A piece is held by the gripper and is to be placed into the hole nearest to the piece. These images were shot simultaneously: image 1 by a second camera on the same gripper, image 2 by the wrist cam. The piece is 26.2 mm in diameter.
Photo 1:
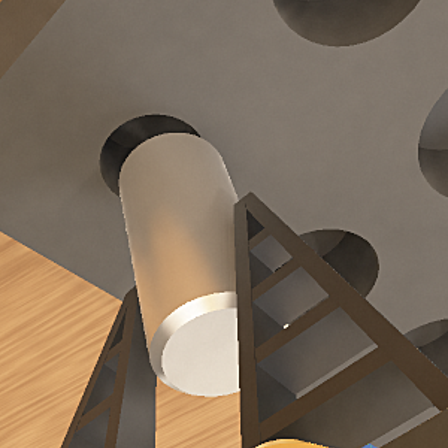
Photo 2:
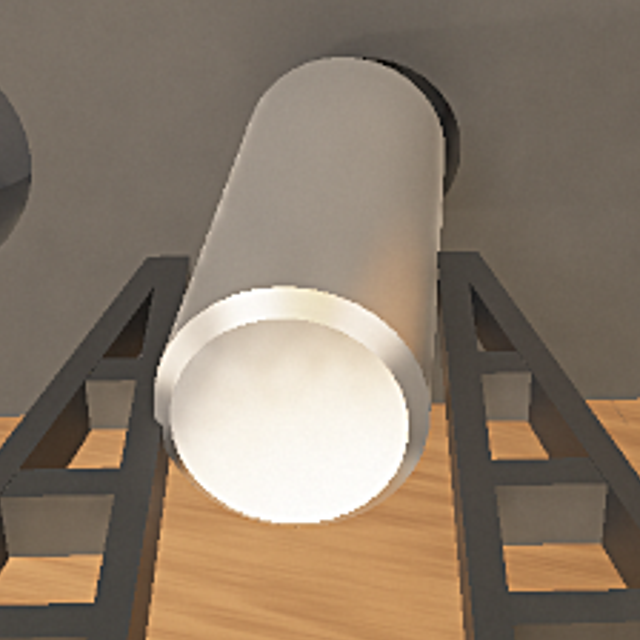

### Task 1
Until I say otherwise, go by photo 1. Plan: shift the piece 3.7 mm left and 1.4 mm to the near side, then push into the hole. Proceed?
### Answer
No. Swing the piece's tail end 3° left and 2° to the far side, pivoting on its leading end. Then make that move, and slide it straight in.

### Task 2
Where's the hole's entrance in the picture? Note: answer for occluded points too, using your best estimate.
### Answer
(153, 162)

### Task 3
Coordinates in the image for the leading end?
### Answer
(171, 176)

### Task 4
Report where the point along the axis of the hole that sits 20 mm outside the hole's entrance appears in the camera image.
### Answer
(161, 210)

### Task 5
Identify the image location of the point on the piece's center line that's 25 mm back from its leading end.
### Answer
(188, 236)

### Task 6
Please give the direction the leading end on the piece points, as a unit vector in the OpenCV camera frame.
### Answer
[-0.17, -0.62, 0.77]

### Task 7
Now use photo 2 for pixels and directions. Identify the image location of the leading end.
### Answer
(346, 143)

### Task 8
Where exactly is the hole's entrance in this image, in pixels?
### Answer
(363, 148)

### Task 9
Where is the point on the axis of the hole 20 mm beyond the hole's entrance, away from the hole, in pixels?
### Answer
(360, 216)

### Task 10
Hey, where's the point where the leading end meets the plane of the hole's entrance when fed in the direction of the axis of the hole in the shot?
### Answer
(348, 126)

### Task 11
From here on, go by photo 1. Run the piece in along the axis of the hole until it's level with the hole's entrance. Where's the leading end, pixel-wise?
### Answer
(169, 164)

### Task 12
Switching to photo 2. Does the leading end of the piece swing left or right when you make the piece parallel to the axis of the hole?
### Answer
Left

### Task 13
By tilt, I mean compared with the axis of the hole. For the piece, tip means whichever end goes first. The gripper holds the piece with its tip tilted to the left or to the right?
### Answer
The tip is tilted to the right.

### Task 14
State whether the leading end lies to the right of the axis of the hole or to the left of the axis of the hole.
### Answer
Left
